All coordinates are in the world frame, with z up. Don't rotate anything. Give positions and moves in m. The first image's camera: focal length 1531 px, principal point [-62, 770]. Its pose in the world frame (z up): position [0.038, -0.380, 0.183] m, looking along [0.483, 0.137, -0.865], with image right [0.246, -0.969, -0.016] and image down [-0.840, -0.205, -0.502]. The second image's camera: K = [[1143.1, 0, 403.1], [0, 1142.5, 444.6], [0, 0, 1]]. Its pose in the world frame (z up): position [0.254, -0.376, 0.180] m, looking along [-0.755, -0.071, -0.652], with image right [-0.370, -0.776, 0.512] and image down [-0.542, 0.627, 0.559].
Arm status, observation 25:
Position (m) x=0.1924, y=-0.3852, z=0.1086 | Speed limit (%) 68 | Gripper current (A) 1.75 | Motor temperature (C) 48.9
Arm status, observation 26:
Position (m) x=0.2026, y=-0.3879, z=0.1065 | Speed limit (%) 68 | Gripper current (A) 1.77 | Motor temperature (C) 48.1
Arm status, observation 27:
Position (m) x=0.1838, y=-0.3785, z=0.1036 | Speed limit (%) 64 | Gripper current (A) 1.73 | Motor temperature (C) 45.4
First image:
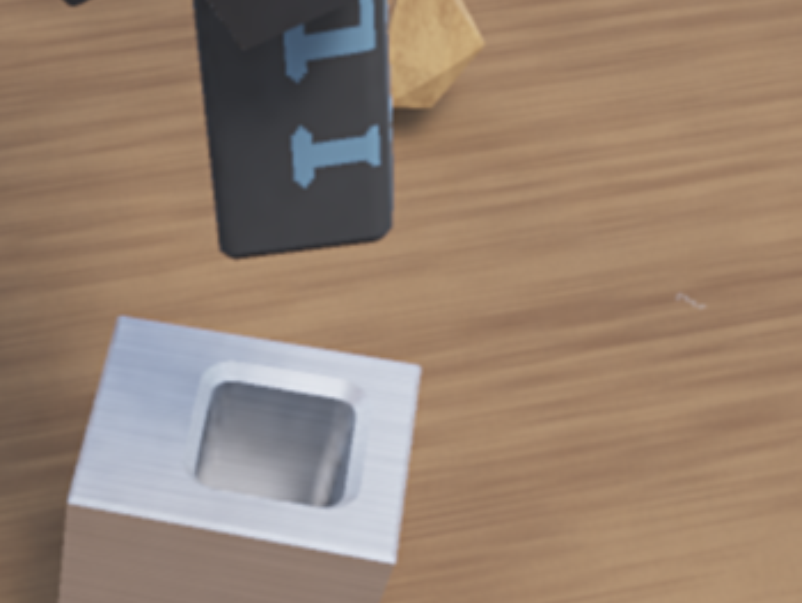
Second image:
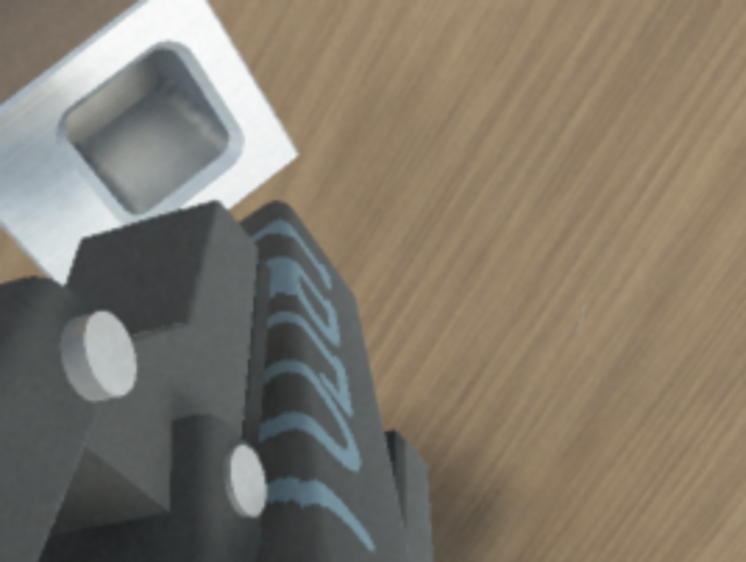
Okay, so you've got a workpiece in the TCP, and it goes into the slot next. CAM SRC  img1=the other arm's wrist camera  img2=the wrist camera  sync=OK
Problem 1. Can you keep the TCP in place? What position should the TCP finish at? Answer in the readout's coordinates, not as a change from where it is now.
x=0.1838, y=-0.3785, z=0.1036

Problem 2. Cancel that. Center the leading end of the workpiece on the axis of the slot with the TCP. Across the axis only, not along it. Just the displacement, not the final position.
x=0.0036, y=-0.0024, z=0.0000

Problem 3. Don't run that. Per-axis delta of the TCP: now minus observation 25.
x=-0.0086, y=0.0067, z=-0.0050
